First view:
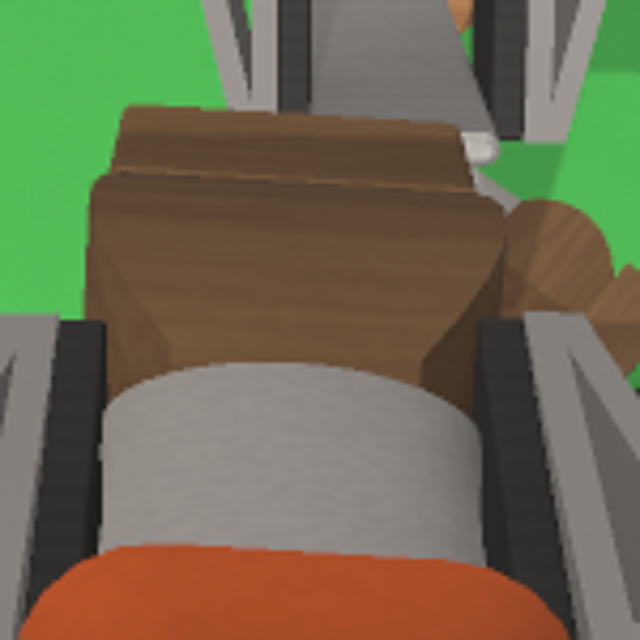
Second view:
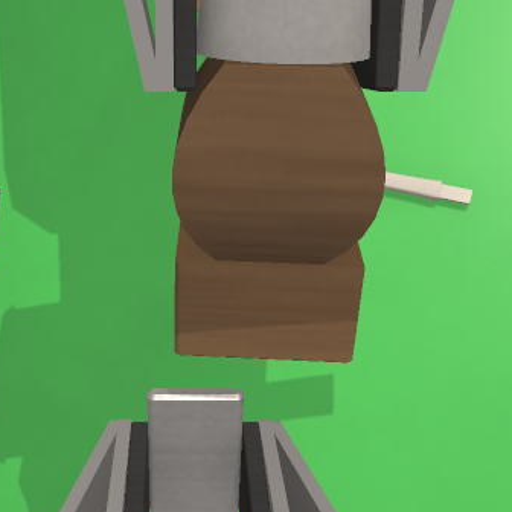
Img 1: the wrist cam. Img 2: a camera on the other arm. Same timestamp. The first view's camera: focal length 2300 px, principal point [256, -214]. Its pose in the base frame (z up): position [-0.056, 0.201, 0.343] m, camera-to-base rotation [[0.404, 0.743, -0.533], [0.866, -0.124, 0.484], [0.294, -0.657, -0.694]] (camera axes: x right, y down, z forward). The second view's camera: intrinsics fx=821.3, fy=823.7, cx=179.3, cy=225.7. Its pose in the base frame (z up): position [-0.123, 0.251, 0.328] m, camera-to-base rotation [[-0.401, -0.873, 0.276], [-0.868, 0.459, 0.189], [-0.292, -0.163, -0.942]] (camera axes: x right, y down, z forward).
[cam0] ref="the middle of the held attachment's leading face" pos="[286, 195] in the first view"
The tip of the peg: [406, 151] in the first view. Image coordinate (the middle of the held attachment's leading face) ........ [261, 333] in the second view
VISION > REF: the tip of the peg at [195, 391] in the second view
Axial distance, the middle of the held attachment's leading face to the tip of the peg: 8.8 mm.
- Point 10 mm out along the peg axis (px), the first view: [418, 201]
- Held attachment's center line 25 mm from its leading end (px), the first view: [289, 358]
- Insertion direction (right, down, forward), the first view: [0.00, -0.14, 0.99]
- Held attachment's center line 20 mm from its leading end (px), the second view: [272, 181]
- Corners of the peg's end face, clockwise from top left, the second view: [152, 388], [238, 388], [239, 394], [152, 394]
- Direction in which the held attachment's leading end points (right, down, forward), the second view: [-0.01, 0.88, 0.47]
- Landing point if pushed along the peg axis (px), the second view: [258, 391]
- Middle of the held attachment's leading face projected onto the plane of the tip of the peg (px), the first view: [284, 152]
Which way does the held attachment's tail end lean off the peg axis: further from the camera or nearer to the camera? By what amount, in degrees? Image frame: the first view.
0°
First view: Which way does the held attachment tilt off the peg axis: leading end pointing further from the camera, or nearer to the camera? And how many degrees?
0°
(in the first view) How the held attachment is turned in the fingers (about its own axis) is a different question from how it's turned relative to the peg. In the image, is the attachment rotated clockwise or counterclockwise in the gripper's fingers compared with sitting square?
clockwise
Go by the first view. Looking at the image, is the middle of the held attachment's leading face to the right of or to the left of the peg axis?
Left
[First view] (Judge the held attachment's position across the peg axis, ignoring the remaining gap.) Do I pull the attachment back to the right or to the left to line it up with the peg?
right
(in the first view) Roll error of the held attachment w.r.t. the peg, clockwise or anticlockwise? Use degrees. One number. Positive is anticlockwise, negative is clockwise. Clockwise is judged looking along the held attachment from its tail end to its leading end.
-3
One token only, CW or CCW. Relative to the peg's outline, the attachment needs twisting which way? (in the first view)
CCW
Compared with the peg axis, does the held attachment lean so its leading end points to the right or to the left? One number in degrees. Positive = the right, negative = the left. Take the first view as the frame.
1
